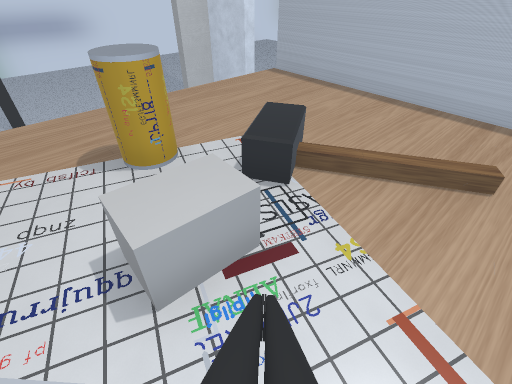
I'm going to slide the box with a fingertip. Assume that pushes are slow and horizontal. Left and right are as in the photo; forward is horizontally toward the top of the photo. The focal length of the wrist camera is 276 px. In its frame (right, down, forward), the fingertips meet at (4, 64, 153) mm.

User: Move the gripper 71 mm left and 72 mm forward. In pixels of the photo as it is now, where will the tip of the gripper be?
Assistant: (167, 218)

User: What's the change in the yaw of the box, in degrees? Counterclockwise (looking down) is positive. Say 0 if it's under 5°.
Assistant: -35
